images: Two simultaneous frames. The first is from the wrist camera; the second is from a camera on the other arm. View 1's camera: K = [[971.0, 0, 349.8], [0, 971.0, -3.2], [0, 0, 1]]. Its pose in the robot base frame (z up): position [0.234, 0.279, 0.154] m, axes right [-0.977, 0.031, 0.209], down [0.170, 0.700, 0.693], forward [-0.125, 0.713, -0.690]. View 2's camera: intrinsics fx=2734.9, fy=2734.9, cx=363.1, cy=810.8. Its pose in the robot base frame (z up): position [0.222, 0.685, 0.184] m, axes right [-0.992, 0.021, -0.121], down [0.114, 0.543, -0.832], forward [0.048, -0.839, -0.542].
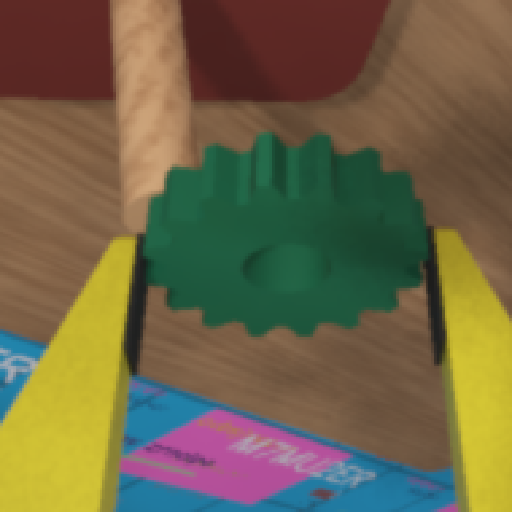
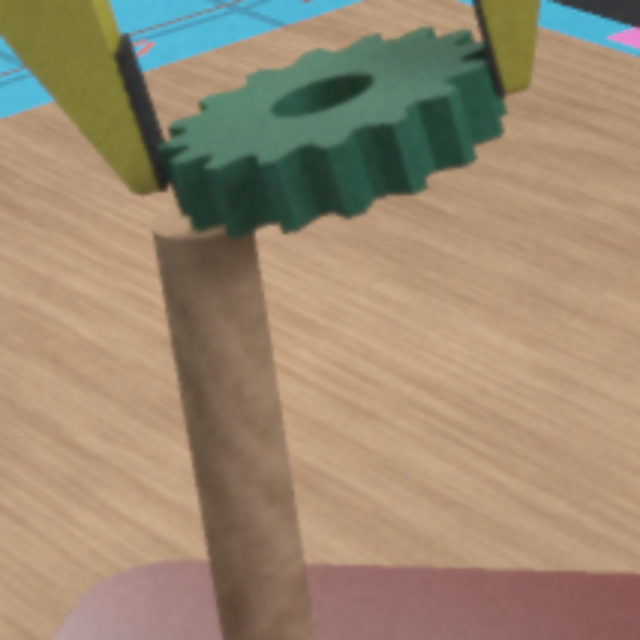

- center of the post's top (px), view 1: x=164, y=213
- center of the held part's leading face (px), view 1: x=287, y=217
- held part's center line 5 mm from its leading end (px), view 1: x=286, y=249
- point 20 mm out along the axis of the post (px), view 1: x=176, y=351
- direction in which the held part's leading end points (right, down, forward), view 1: [-0.04, -0.69, 0.72]
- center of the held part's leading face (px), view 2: x=343, y=163
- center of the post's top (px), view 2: x=201, y=218
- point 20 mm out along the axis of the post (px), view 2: x=172, y=41
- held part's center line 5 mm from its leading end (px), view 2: x=330, y=120
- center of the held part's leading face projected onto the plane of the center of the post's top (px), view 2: x=348, y=201
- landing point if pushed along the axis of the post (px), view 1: x=282, y=191

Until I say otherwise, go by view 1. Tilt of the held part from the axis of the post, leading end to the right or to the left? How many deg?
right, 10°

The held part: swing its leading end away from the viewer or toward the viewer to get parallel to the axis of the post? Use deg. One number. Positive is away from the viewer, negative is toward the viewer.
-1

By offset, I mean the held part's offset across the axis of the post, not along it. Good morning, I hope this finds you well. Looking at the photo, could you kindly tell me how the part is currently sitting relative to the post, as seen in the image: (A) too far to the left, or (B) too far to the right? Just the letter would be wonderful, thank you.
B

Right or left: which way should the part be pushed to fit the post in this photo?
It should be pushed to the left.

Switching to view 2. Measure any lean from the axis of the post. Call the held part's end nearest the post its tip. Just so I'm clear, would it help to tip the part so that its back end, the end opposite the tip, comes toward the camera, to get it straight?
Yes
